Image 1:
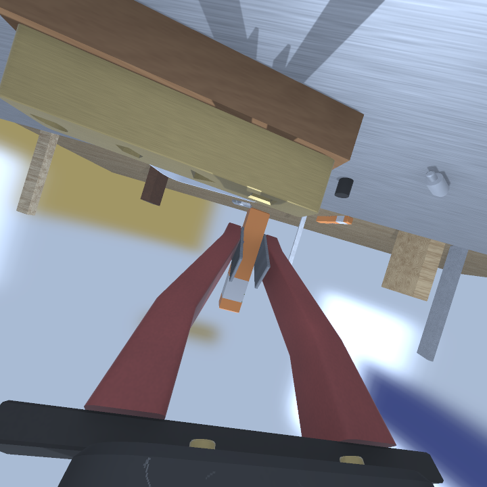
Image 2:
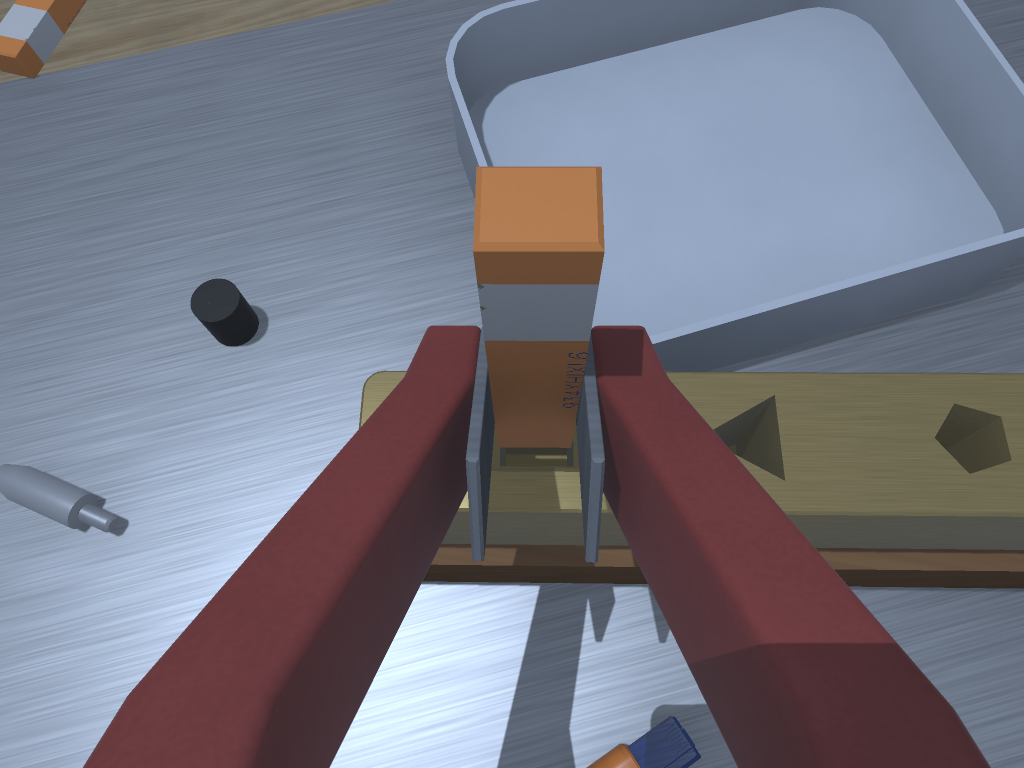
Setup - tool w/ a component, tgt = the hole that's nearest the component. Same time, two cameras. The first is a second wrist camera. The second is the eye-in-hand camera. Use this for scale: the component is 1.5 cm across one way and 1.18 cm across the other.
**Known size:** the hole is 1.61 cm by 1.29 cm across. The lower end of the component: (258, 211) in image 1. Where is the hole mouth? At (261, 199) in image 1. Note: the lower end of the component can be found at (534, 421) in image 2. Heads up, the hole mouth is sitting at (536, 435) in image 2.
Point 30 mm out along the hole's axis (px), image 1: (250, 237)
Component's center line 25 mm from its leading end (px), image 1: (248, 243)
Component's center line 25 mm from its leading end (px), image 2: (535, 375)
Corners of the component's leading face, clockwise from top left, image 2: (502, 398), (566, 398), (567, 445), (501, 444)
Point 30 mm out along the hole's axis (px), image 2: (537, 384)
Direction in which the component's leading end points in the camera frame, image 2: [0.02, 0.38, 0.93]
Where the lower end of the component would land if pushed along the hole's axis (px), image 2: (534, 435)
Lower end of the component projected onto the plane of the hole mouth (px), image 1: (262, 199)
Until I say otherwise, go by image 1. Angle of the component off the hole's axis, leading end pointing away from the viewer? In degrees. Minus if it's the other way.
0.1
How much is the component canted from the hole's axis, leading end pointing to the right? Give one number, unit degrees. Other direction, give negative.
0.3
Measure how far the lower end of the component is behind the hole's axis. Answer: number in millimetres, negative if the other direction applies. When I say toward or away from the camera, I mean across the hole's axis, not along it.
0.1
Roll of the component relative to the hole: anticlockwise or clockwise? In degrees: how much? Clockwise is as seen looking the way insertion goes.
0.0 degrees
